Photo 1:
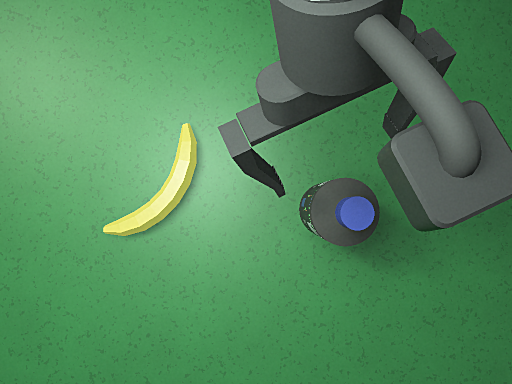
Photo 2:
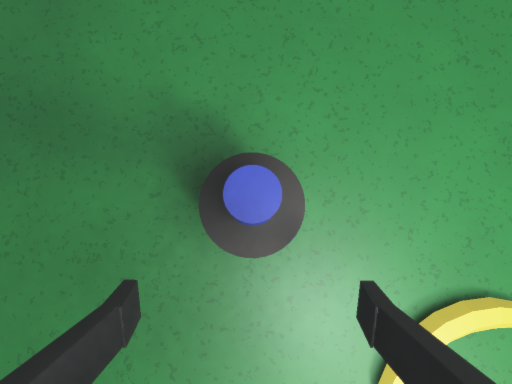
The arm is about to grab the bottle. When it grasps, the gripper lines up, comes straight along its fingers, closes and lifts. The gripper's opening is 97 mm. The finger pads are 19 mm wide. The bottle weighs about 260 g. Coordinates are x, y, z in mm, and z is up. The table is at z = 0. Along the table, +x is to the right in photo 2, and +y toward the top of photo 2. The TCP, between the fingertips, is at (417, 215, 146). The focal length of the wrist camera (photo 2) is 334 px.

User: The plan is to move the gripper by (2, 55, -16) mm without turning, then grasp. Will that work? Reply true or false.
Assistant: true

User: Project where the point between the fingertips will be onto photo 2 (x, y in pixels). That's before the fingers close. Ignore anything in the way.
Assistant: (253, 183)

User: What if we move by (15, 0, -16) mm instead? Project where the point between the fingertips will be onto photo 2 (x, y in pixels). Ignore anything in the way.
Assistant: (280, 293)

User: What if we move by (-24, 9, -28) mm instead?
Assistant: (203, 273)

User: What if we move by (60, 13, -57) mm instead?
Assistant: (345, 261)

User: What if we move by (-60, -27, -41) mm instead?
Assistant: (140, 336)
